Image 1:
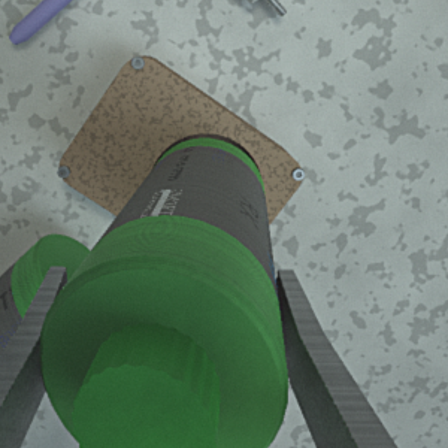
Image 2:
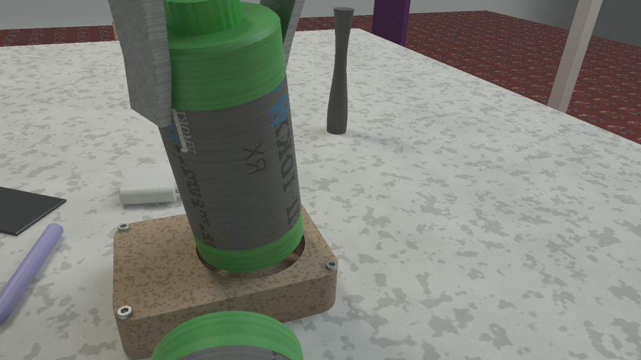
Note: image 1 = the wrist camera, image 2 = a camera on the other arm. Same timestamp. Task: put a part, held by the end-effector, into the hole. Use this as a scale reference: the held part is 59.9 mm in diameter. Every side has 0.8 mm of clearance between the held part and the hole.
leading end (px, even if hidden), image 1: [206, 193]
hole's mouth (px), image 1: [205, 189]
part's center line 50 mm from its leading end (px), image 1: [193, 239]
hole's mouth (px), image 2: [251, 242]
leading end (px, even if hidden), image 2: [251, 233]
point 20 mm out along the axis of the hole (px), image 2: [250, 212]
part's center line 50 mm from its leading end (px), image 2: [235, 161]
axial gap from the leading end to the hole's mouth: 5.9 mm
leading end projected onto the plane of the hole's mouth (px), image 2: [251, 241]
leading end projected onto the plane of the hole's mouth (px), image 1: [205, 189]
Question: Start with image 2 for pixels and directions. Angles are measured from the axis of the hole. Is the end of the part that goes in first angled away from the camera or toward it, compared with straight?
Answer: away
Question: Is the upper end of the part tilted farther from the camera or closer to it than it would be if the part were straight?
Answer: closer
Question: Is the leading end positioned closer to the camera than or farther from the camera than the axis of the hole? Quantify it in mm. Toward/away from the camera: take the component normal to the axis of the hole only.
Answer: farther, 0.1 mm
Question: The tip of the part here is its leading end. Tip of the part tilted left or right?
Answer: Right
